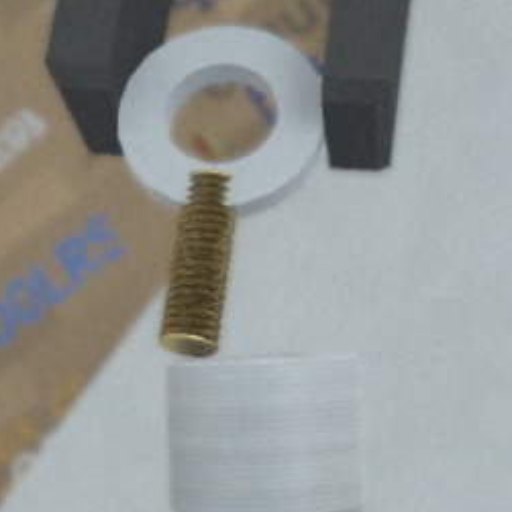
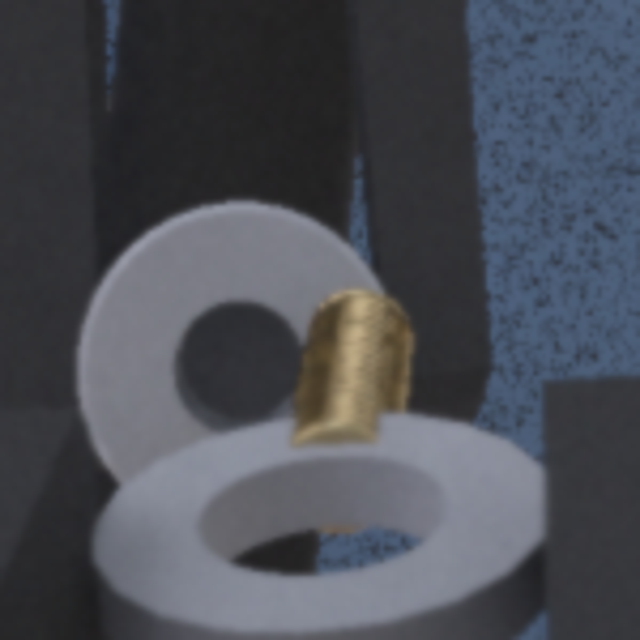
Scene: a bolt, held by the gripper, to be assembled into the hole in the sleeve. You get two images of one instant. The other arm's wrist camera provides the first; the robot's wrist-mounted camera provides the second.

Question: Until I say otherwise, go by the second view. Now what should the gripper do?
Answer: Swing the bolt's tail end 5 degrees right and 20 degrees up in the image, pivoting on its tip. Shift the bolt 0.56 cm left and 0.14 cm down in the image. Then guide it straight in.
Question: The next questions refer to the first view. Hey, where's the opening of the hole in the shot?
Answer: (262,356)
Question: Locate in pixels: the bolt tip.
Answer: (187,347)
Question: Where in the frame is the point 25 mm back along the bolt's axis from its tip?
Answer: (230,74)
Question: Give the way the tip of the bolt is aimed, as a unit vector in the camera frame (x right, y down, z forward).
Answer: [-0.12, 0.89, -0.43]
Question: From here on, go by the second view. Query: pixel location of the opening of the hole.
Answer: (239,368)
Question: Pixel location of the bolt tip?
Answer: (359,336)
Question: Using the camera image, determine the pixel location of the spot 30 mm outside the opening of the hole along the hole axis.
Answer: (226,418)
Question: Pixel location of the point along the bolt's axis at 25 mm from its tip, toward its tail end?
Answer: (316,611)
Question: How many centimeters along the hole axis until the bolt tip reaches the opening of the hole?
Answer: 0.09 cm
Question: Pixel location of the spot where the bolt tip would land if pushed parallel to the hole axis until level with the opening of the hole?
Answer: (359,335)
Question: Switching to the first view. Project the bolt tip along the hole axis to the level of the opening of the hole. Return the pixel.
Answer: (188,359)
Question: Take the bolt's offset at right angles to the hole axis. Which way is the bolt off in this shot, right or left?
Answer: It's off to the left.
